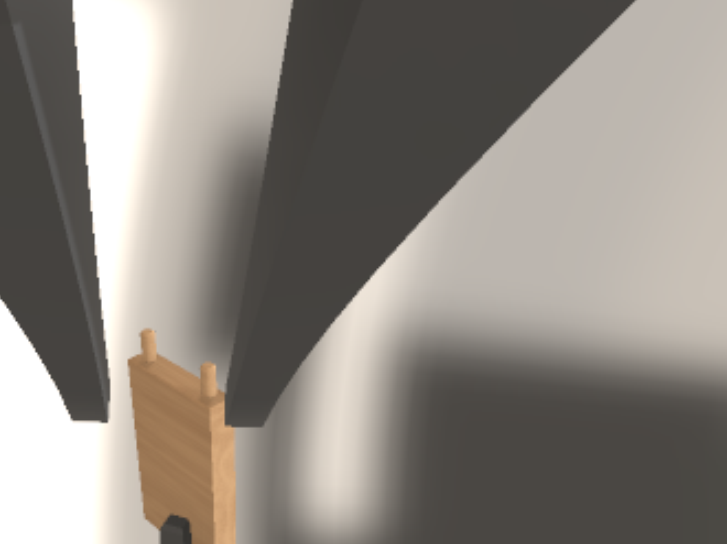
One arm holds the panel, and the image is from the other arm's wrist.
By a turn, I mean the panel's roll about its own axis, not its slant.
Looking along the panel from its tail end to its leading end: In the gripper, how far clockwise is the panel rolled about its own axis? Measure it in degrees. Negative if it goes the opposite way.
-26
